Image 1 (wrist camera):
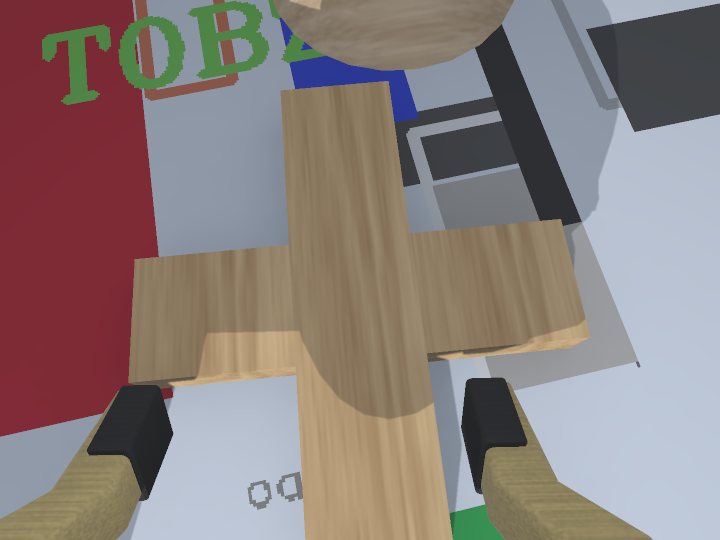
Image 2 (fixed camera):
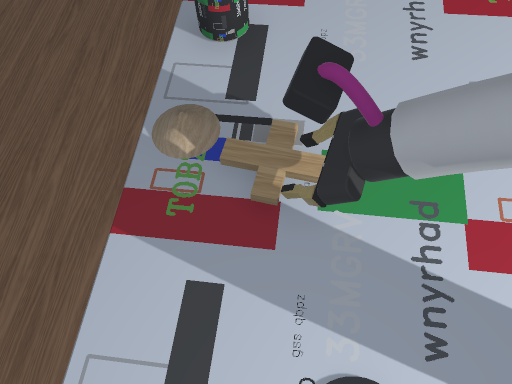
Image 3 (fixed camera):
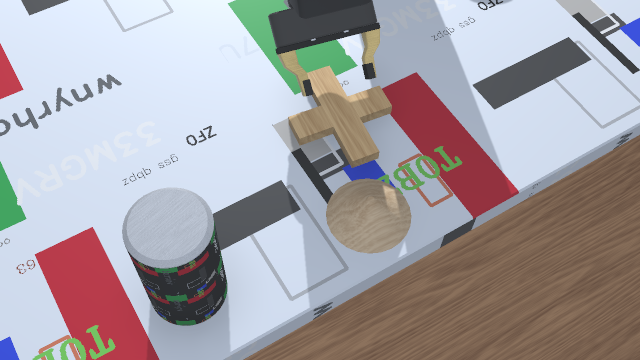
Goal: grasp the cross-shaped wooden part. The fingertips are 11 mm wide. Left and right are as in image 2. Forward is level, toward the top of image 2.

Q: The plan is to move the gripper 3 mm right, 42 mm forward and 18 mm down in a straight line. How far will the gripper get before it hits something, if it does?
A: About 24 mm
